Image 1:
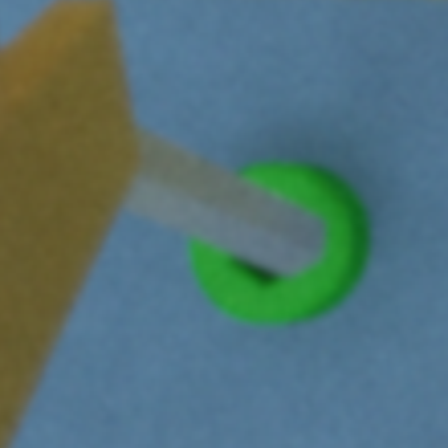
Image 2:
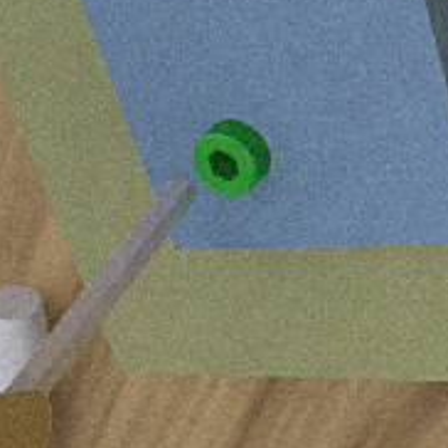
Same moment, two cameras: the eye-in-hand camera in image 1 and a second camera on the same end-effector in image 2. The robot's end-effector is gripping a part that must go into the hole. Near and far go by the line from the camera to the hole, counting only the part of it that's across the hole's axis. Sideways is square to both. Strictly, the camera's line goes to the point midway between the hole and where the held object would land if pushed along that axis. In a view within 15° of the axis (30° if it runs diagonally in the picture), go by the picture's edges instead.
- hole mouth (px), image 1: (267, 242)
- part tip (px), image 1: (293, 241)
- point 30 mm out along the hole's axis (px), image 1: (42, 245)
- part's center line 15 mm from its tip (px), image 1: (198, 197)
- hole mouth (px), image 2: (222, 167)
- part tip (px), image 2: (185, 187)
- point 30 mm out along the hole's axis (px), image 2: (72, 312)
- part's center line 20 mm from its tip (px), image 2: (94, 304)
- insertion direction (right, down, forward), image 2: [0.33, -0.45, 0.83]
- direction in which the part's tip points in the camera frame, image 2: [0.30, -0.57, 0.76]
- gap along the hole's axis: 4.3 mm
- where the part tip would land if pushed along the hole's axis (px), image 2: (203, 169)
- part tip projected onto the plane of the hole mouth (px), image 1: (319, 241)
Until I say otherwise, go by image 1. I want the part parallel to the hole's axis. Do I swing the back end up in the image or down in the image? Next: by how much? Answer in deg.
down, 8°
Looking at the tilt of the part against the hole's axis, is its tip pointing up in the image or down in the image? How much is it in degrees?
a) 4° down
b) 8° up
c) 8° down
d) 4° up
c
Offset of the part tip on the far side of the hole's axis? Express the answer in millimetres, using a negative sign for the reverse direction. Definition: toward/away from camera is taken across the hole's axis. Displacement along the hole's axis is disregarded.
-2.8
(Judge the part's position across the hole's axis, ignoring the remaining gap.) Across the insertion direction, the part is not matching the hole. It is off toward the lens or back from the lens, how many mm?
Toward the lens, 2.8 mm.
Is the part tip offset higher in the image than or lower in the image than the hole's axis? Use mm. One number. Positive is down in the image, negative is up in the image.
-0.1
